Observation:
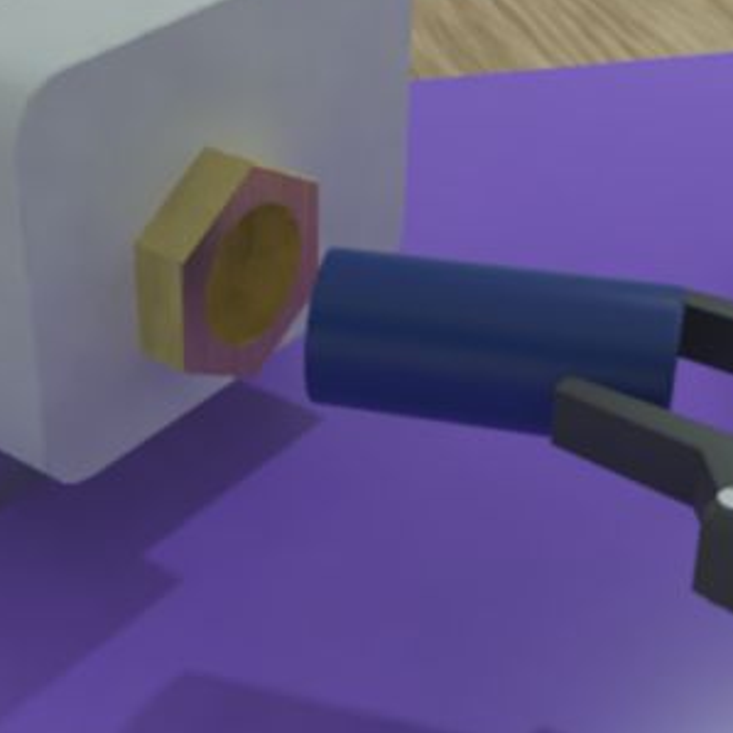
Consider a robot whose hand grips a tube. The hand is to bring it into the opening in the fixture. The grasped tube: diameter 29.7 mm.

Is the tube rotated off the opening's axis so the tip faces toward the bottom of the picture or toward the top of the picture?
Down

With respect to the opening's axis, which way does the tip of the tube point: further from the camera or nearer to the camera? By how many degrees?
Nearer, 17°

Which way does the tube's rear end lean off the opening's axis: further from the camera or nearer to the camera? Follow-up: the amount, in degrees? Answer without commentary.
Further, 17°

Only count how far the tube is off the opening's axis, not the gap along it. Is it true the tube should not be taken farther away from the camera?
No

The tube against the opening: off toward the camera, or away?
toward the camera

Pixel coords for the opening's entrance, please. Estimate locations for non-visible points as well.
(254, 275)

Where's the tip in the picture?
(324, 325)

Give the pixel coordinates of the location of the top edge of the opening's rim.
(282, 204)

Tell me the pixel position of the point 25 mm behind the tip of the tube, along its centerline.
(458, 342)

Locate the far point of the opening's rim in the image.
(292, 290)

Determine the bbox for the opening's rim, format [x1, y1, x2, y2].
[205, 202, 300, 346]

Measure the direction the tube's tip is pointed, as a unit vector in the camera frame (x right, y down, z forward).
[-0.94, -0.12, 0.33]

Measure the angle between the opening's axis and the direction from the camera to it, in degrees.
57°

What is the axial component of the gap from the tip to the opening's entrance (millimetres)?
21 mm

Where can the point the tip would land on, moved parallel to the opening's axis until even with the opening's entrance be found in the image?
(237, 290)
